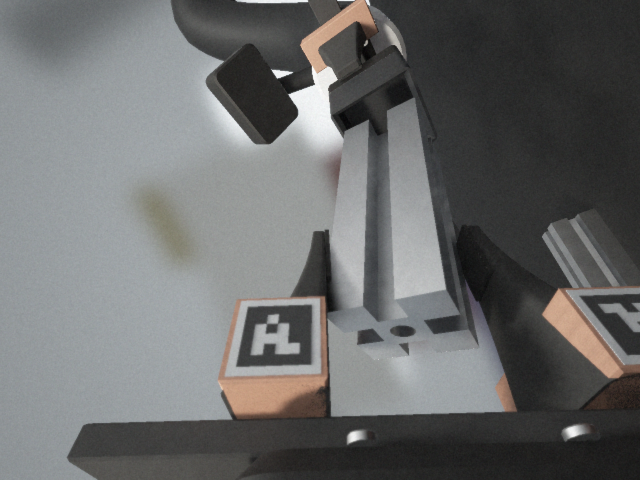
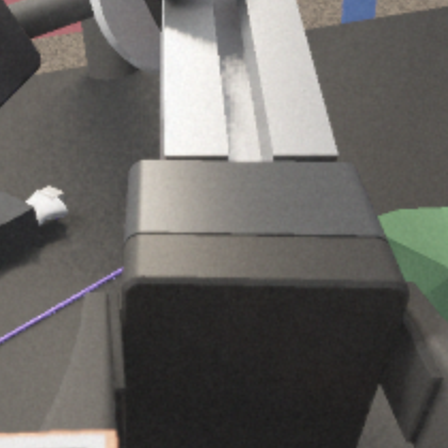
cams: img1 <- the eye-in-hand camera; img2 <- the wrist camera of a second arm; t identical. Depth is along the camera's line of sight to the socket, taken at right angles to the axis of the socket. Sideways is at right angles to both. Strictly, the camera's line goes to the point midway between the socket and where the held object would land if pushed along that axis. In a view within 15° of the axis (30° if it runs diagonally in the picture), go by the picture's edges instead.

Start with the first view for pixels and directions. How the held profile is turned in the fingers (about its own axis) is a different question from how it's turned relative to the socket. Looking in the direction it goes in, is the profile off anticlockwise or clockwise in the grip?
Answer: anticlockwise

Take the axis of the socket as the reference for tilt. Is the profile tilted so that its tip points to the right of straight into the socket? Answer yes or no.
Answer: yes

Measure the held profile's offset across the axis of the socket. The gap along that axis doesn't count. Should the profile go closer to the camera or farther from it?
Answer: Closer
